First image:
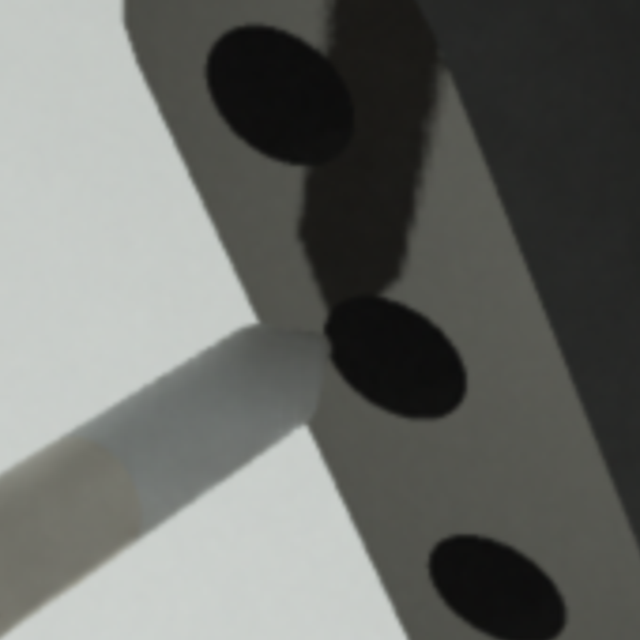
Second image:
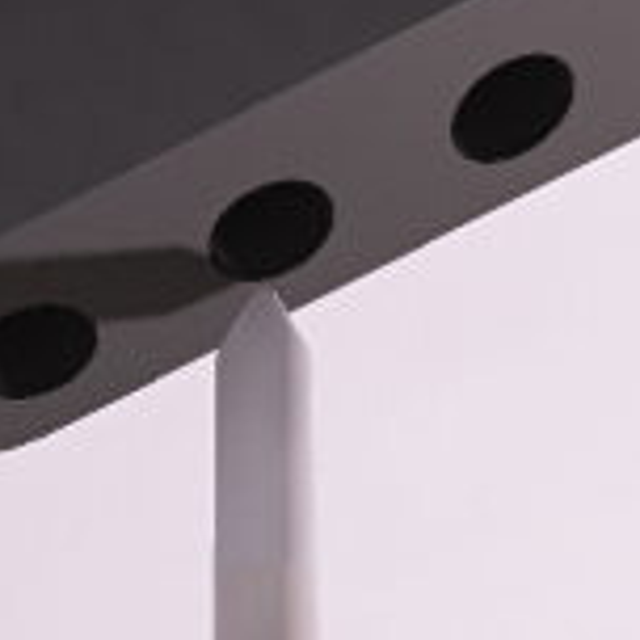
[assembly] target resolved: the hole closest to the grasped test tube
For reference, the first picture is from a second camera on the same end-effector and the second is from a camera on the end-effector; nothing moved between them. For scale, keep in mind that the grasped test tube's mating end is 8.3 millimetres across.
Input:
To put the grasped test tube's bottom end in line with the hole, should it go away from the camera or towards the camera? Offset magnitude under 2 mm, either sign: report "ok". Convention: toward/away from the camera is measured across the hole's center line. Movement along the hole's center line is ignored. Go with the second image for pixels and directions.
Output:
Towards

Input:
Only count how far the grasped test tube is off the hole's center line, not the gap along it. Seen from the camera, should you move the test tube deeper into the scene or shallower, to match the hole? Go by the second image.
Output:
Shallower

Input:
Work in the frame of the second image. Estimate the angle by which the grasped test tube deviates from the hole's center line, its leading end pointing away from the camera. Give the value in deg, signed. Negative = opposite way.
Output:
6

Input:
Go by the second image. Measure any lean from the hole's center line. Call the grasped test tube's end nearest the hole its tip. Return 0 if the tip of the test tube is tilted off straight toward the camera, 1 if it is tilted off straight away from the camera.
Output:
1
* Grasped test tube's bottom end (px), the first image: [318, 346]
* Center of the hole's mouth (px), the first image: [394, 359]
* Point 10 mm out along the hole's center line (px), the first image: [329, 445]
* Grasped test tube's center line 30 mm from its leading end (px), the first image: [89, 496]
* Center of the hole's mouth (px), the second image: [271, 232]
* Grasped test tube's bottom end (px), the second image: [263, 295]
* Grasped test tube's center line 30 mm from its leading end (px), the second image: [266, 586]
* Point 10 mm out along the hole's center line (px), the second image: [314, 315]
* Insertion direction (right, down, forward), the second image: [-0.38, -0.80, 0.47]
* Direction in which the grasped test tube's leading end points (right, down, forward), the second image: [-0.04, -0.85, 0.53]
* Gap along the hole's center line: 2.4 mm
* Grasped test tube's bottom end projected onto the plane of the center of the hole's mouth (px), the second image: [254, 275]
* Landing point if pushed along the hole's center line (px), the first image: [334, 325]
